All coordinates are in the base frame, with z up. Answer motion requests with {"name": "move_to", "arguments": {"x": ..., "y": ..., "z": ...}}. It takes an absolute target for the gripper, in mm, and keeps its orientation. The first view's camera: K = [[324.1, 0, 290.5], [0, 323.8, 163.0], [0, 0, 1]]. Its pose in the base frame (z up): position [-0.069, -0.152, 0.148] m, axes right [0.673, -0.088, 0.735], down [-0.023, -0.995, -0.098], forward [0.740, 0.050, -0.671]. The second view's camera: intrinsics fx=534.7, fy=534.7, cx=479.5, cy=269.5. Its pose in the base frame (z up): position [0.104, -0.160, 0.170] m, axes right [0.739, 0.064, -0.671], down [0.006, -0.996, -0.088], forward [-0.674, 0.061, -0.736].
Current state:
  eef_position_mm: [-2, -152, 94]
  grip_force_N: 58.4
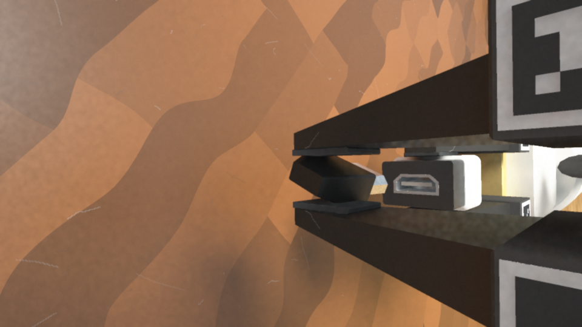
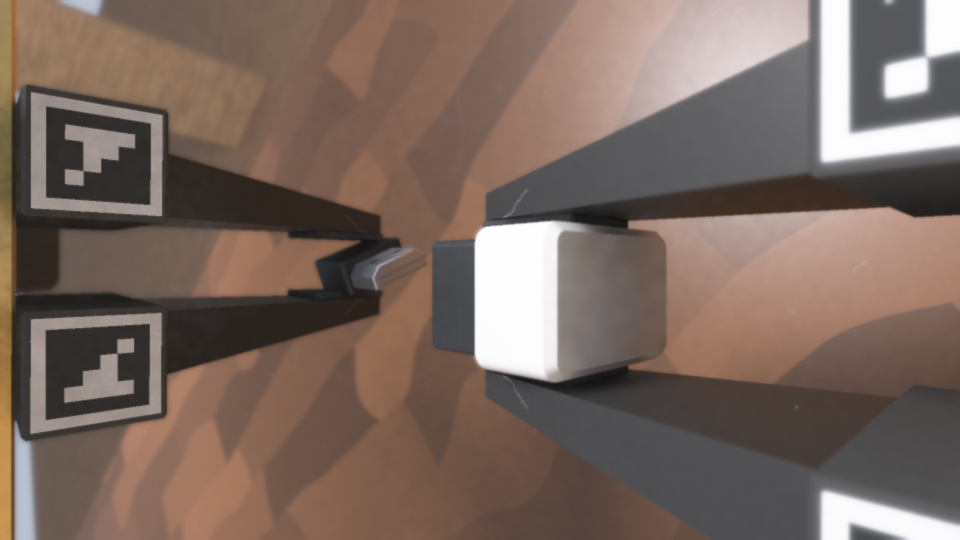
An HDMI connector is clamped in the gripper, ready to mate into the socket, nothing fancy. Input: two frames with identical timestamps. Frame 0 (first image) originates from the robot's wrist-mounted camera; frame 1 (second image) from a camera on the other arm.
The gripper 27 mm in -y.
{"name": "move_to", "arguments": {"x": -2, "y": -179, "z": 94}}
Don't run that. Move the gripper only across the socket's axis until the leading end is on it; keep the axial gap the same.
{"name": "move_to", "arguments": {"x": -2, "y": -157, "z": 95}}
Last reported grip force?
58.4 N
